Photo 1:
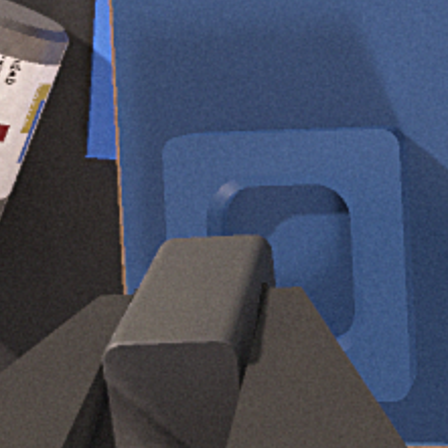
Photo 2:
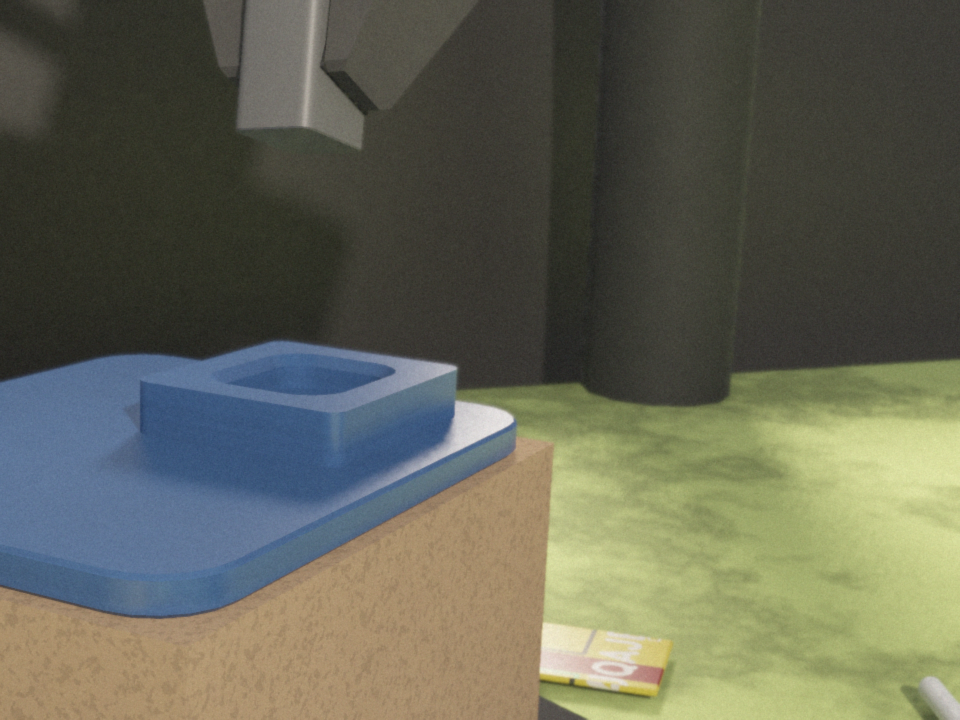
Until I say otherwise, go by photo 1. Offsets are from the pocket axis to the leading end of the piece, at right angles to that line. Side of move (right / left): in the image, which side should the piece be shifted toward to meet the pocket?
Left
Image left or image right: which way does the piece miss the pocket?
Image right
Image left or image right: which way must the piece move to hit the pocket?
Image left
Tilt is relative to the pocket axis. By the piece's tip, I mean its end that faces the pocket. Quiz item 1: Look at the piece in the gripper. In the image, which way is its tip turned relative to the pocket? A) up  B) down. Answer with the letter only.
A
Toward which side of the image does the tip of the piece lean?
Left
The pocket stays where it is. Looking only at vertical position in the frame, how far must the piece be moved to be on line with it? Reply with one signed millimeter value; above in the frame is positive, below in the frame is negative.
-2.0 mm
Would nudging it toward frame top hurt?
Yes
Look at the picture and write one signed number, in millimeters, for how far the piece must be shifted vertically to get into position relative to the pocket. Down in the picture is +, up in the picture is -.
+2.0 mm
